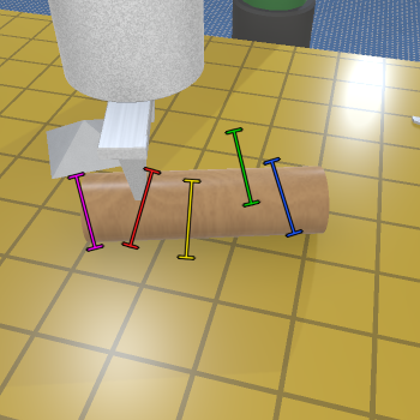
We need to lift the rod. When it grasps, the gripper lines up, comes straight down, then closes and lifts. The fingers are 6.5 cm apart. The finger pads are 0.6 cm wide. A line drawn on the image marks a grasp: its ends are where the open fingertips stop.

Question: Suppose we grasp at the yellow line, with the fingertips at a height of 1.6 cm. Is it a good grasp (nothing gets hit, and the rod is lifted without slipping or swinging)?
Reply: Yes
